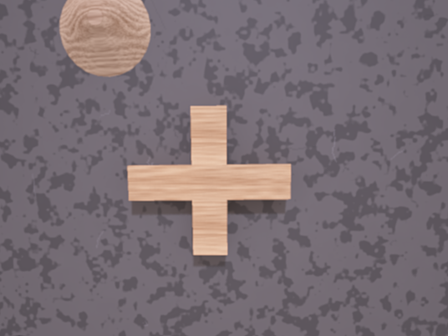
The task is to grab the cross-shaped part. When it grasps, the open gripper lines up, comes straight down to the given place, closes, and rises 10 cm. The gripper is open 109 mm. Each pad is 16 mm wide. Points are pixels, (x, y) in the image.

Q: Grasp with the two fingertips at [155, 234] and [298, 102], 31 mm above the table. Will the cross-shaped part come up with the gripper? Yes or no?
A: No
